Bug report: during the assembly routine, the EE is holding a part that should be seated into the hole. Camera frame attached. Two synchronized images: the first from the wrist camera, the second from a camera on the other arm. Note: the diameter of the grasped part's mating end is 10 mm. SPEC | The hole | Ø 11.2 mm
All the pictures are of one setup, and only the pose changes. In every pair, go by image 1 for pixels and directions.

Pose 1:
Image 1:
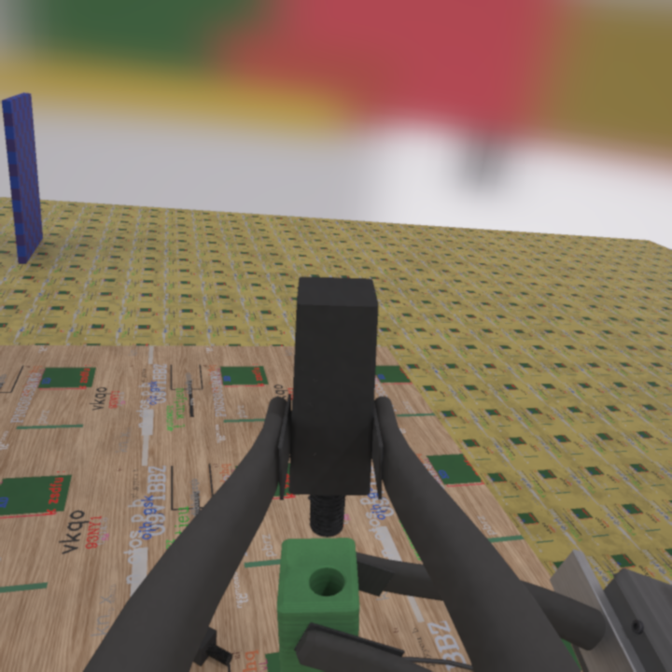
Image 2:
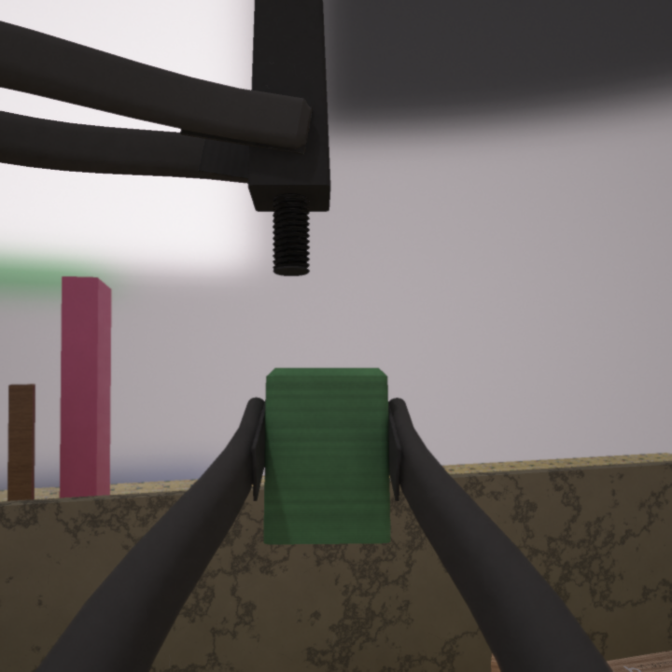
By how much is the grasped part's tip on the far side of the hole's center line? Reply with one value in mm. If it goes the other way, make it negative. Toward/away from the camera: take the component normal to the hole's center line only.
-4.2
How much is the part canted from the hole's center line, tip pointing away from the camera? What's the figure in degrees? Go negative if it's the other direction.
1
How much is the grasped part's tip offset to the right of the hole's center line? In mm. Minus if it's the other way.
0.1
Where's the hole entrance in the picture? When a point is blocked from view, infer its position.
[326, 580]
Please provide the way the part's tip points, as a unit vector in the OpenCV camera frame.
[-0.04, 0.90, 0.43]

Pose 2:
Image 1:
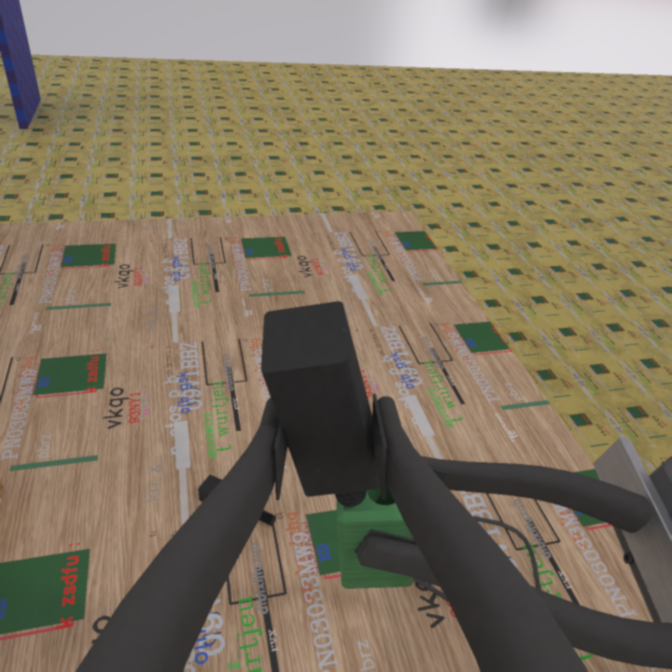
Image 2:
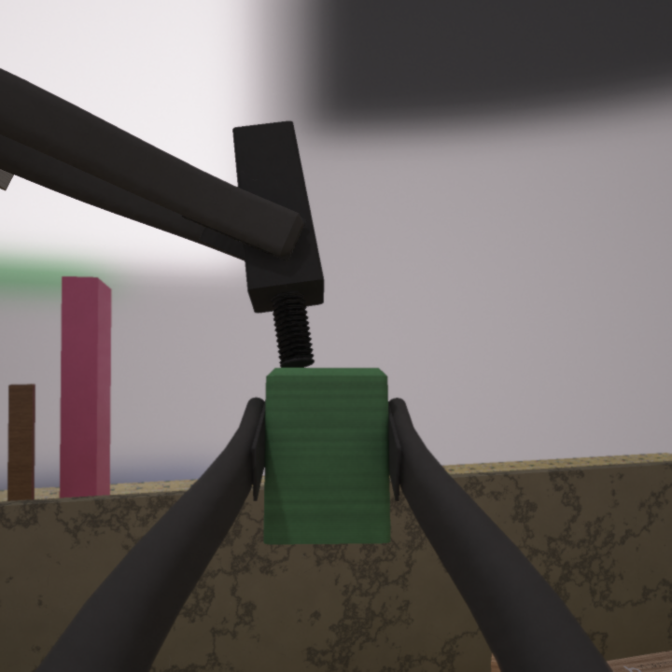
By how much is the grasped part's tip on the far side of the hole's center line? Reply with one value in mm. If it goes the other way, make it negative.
-3.3
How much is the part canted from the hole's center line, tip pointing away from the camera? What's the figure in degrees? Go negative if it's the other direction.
9
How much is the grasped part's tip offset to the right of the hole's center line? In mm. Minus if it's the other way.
-10.3
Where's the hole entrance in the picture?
[384, 489]
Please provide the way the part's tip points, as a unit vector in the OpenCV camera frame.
[0.16, 0.67, 0.73]

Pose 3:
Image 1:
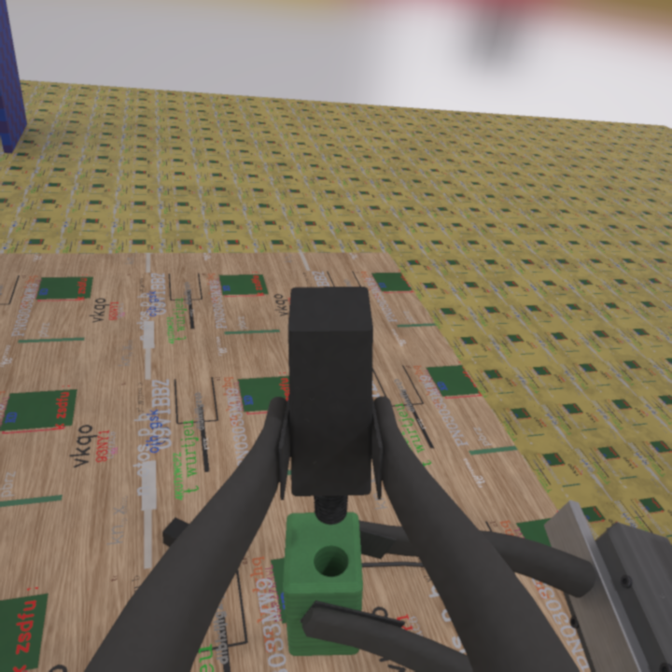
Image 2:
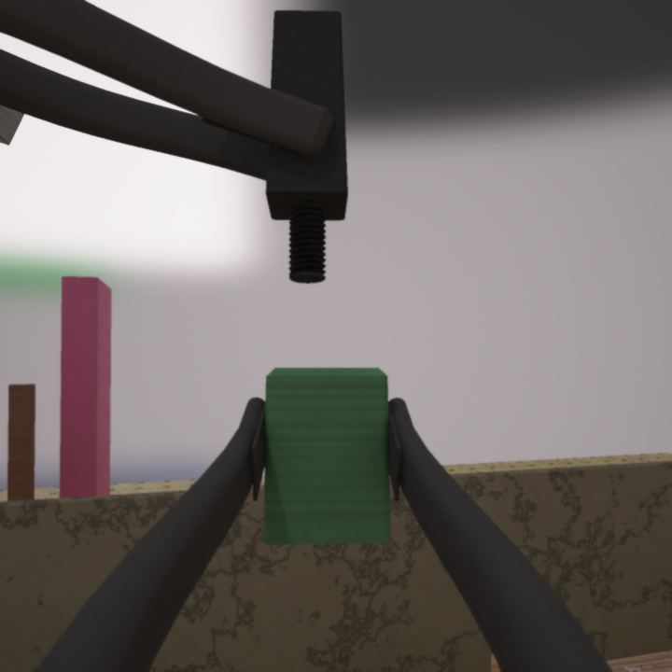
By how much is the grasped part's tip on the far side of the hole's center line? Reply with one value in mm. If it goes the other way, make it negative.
0.0
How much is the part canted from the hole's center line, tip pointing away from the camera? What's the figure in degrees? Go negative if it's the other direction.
0
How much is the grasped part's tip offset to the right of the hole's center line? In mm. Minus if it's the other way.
0.0
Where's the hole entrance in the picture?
[331, 559]
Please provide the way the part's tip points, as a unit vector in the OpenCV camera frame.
[0.00, 0.81, 0.58]

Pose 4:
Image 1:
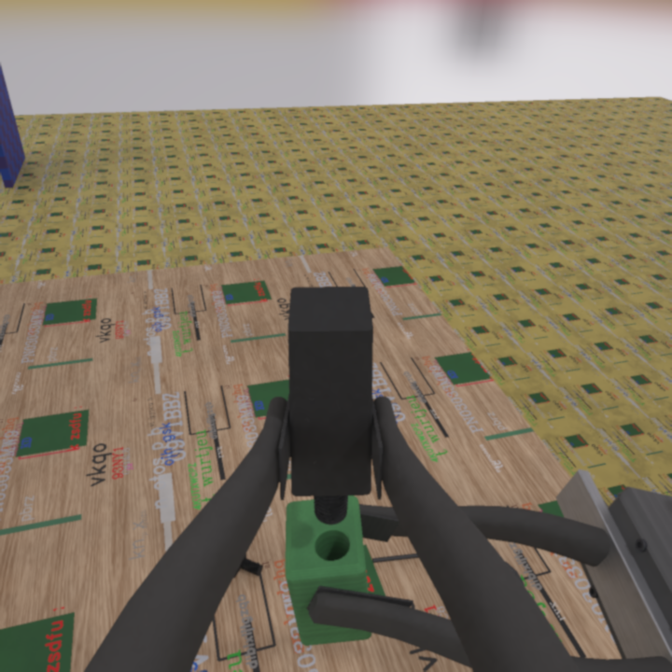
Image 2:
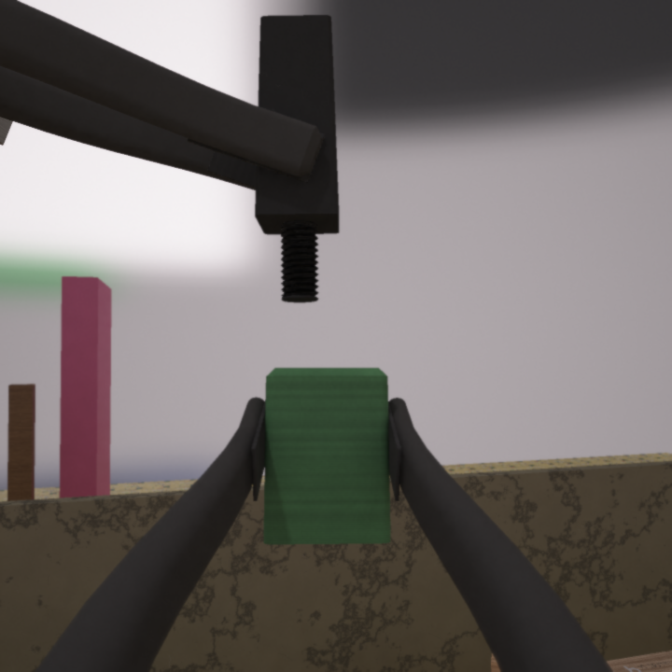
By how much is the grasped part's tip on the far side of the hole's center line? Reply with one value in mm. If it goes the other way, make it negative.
-1.9
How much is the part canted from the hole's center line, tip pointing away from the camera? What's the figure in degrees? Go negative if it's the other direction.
1
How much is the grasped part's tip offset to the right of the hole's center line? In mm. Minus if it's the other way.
1.0
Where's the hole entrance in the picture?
[332, 544]
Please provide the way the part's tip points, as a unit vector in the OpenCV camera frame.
[0.00, 0.81, 0.58]

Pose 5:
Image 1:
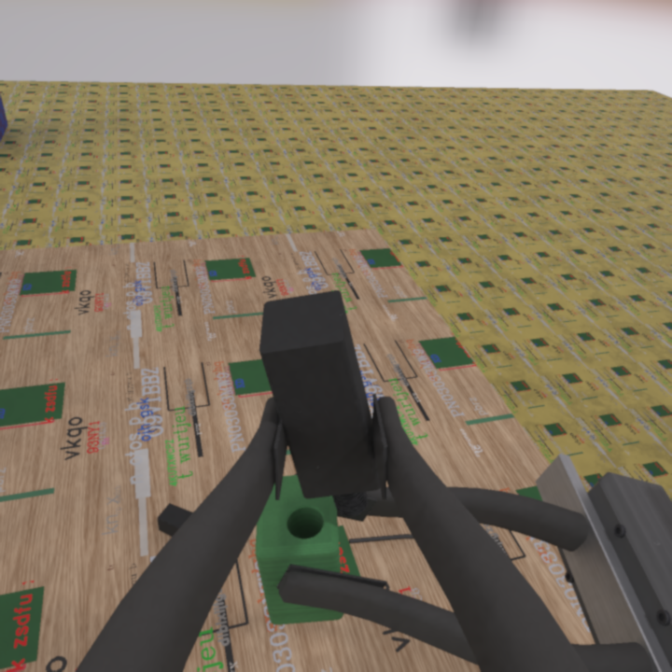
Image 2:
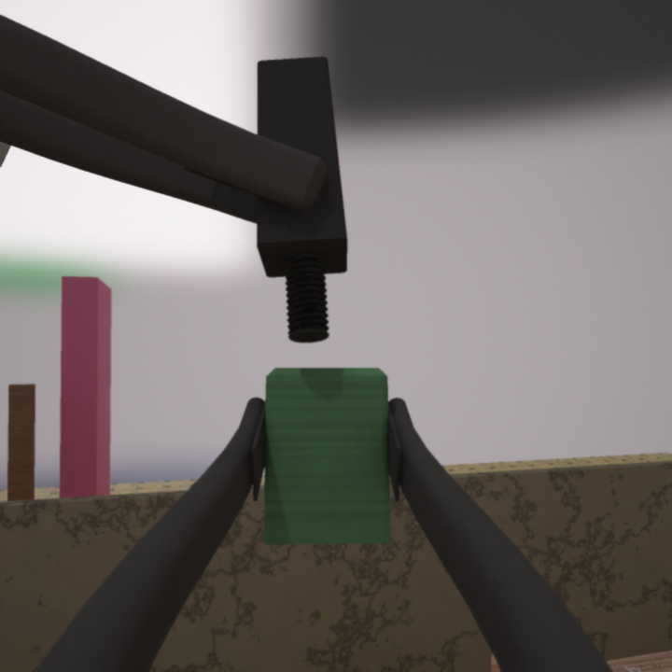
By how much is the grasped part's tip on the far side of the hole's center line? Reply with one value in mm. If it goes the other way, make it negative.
0.4
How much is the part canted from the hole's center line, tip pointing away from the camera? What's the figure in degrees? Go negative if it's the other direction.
3
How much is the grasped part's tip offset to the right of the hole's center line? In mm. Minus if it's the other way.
14.4
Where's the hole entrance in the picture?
[305, 521]
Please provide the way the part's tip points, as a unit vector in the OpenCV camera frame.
[0.17, 0.75, 0.64]
